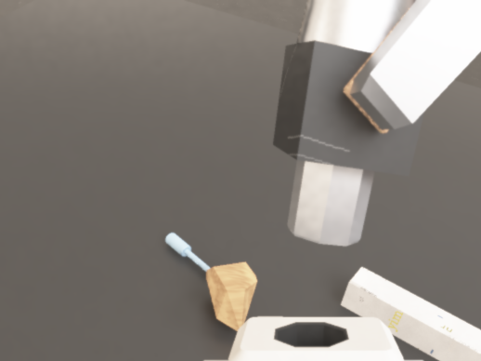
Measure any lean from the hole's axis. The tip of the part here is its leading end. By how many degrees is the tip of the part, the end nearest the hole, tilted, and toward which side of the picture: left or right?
9° to the left
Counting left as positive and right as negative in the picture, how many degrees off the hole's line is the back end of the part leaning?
-9°
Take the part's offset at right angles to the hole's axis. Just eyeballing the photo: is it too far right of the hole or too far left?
It's too far right.
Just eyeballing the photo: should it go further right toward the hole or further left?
It should go further left.
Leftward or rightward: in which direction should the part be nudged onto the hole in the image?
Leftward
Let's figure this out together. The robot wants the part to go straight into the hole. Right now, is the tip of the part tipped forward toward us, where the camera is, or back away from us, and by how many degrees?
Back away from us, 4 degrees.
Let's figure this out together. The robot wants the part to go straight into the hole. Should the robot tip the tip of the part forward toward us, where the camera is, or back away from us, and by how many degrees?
Forward toward us, 4 degrees.
